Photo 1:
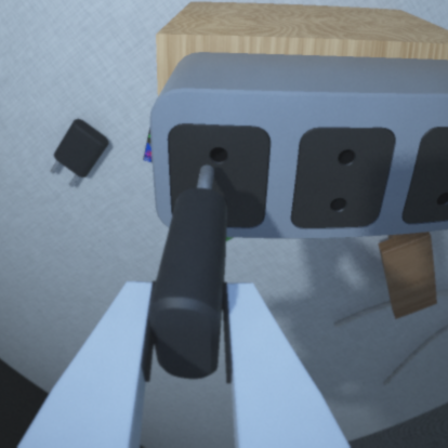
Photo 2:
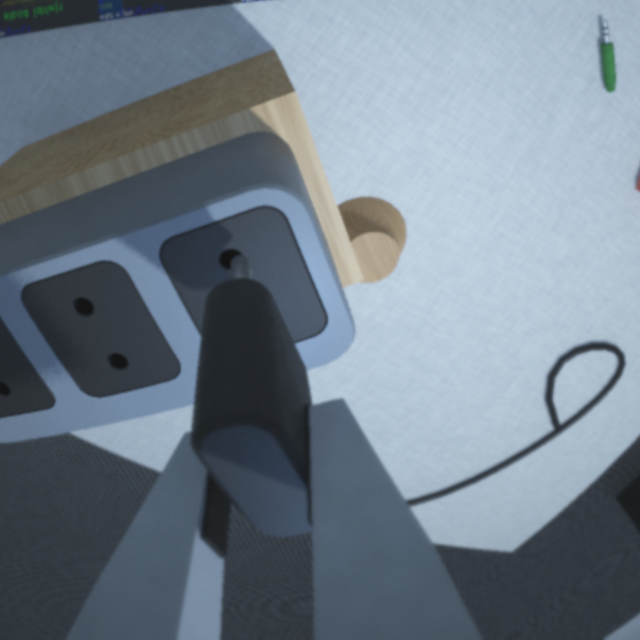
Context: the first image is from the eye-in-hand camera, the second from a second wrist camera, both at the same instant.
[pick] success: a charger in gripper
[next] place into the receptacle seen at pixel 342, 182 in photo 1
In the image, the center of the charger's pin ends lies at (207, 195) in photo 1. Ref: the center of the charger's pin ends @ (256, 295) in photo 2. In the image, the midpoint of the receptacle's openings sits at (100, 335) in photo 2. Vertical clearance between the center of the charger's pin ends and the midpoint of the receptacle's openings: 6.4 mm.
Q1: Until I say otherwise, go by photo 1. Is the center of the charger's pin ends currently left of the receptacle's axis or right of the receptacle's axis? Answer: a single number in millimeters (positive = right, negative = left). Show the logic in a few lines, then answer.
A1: Tip at (207, 195), receptacle at (342, 182)
Gap along the axis ≈ 6.4 mm
Pushed straight in, it lands at (209, 184)
Its miss has a component of 134.1 px left
Scale that way ≈ 3.03 px/mm
Offset = 134.1 / 3.03 = 44.3 mm
=> -44.3

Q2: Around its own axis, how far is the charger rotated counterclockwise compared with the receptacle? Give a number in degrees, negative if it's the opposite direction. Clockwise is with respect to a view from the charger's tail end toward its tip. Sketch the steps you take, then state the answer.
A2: Across its tip, its midline runs from (200, 194) to (214, 195)
Matched to the receptacle, that would run from (200, 194) to (214, 195)
So it's rolled about 0°
=> 0

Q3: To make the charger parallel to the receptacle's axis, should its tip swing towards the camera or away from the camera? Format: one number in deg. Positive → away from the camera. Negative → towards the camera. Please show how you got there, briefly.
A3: If it were straight, the charger would be seen about 35° from end-on
It's seen about 36° from end-on
Its tail end leans 36 - 35 = 1° away from the camera, so its tip points towards the camera
=> 1
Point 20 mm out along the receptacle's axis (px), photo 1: (356, 218)
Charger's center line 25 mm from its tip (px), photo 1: (199, 248)
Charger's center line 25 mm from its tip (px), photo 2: (258, 360)
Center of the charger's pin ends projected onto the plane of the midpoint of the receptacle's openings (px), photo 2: (255, 281)
